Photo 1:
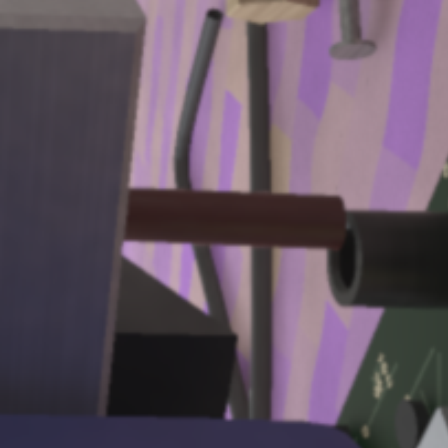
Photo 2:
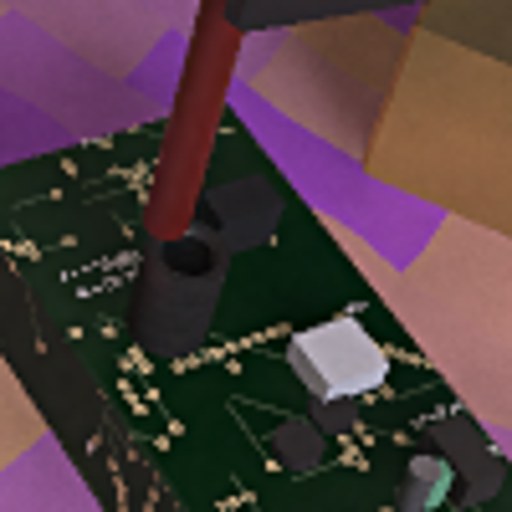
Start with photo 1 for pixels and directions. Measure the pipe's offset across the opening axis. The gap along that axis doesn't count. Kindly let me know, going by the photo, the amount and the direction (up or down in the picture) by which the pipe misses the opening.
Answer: Up, 4.3 mm
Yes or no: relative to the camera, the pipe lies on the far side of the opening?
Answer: No
